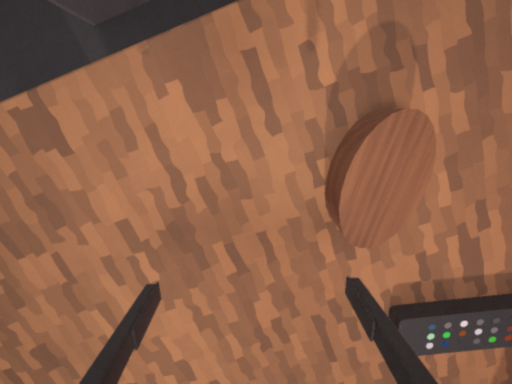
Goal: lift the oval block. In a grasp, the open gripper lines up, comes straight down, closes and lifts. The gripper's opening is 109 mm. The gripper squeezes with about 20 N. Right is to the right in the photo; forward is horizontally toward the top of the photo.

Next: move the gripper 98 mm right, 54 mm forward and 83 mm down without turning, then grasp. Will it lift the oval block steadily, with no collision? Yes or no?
Yes
